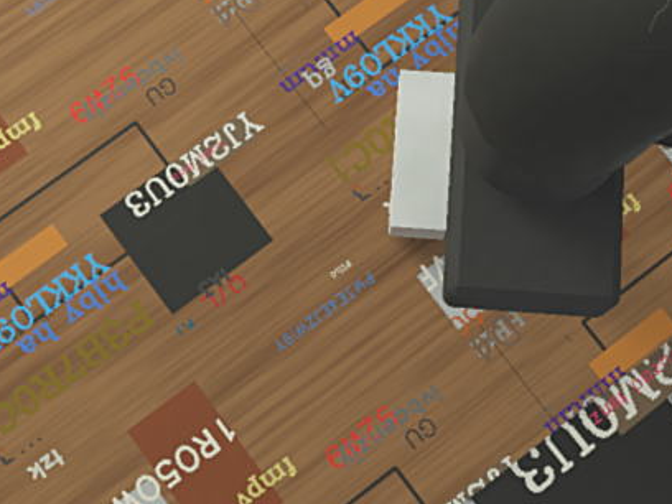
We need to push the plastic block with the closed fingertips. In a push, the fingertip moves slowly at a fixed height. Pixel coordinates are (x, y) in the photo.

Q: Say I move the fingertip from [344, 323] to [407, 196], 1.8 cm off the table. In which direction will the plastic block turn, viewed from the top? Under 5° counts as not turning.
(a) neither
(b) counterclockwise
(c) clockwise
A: a
